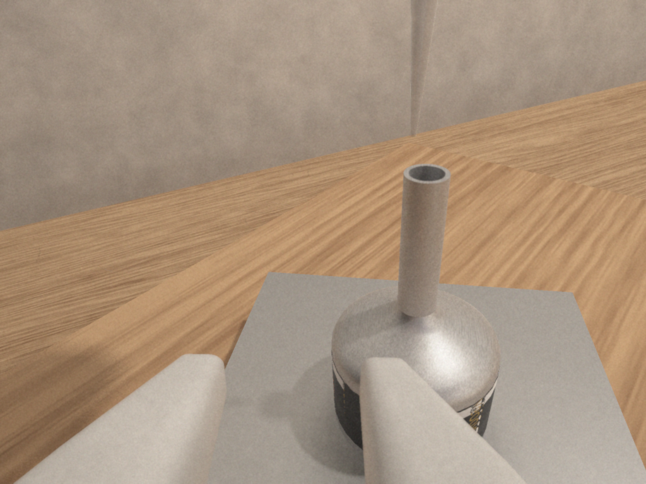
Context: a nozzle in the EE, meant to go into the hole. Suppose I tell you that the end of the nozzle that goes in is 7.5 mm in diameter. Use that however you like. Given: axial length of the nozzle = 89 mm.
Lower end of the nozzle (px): [413, 135]
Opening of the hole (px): [426, 173]
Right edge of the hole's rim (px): [445, 174]
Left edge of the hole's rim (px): [408, 172]
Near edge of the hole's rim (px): [426, 181]
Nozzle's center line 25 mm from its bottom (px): [421, 33]
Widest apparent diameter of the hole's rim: 37 px
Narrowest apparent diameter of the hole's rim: 15 px
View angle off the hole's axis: 65°
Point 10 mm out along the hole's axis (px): [429, 137]
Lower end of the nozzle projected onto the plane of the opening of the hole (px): [411, 170]
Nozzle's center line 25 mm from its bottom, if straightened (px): [419, 31]

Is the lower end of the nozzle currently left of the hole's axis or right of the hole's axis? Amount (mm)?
Left, 4.2 mm

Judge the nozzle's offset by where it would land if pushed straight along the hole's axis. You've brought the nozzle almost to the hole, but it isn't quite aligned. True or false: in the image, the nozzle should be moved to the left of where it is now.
False

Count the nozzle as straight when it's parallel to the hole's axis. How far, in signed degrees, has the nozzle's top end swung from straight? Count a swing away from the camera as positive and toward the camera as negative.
-4°

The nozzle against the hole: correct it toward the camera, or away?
toward the camera
